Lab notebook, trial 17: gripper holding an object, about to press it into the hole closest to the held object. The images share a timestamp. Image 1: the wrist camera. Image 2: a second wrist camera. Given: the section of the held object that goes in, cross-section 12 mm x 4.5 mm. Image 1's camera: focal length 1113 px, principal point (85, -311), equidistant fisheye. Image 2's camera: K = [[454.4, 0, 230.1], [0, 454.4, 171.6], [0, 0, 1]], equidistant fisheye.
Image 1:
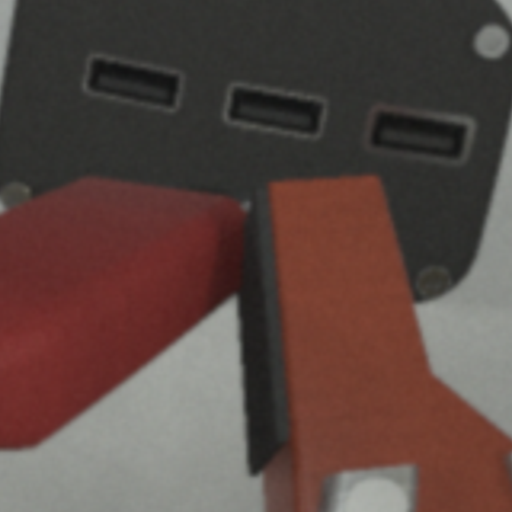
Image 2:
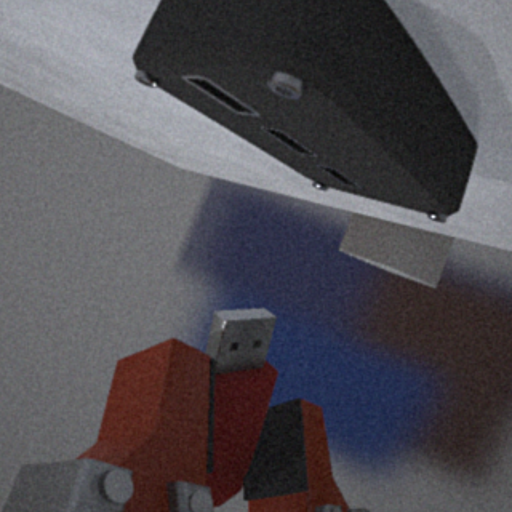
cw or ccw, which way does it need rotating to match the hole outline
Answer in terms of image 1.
cw
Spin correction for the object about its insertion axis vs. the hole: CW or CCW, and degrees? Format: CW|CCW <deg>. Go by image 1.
CW 9
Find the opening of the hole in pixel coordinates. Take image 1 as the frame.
(275, 111)
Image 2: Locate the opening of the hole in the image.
(290, 142)
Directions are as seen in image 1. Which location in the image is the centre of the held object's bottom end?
(207, 206)
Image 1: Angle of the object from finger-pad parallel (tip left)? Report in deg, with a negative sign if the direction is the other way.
-29
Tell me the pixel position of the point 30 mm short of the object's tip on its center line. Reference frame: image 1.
(61, 290)
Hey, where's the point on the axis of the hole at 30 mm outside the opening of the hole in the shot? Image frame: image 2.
(230, 288)
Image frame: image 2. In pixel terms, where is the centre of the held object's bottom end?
(246, 314)
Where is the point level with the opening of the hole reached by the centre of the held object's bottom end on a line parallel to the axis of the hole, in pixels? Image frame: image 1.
(241, 122)
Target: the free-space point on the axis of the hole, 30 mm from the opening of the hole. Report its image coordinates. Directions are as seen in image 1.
(254, 181)
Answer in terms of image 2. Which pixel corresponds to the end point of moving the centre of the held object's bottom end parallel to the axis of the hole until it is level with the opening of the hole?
(311, 152)
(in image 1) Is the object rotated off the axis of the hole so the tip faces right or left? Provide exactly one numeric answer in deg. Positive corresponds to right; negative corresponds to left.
16
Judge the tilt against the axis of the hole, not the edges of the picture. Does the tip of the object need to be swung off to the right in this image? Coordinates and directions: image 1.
No.
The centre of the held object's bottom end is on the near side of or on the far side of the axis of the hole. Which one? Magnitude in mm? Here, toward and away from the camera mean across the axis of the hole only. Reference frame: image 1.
far side, 3.0 mm
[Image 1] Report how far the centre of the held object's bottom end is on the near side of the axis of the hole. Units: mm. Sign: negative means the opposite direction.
-3.0
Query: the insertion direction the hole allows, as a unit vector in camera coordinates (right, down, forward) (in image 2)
[0.38, -0.92, 0.10]
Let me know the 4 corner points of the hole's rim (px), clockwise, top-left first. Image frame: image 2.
(261, 127), (280, 130), (317, 156), (298, 152)
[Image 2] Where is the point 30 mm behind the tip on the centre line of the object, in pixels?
(216, 433)
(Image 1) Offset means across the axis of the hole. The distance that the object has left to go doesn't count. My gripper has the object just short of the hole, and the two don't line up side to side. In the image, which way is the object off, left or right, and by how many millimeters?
Left, 3.8 mm
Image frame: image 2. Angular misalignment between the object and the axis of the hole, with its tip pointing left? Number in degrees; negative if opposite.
9
